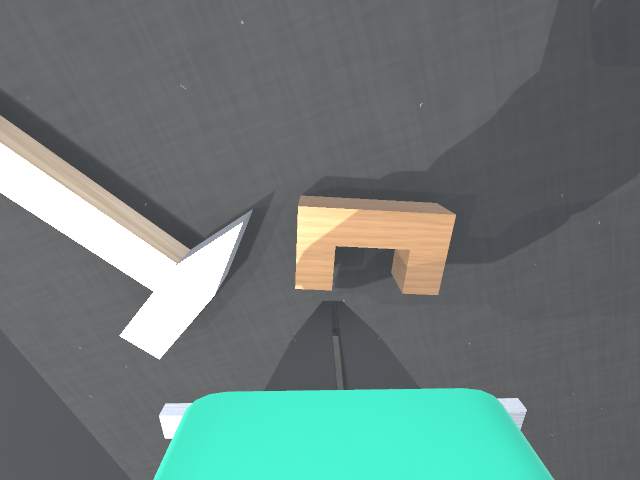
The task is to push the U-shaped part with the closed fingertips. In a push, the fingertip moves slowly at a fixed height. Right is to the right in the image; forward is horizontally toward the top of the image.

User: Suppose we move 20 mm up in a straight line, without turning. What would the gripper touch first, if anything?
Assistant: Nothing
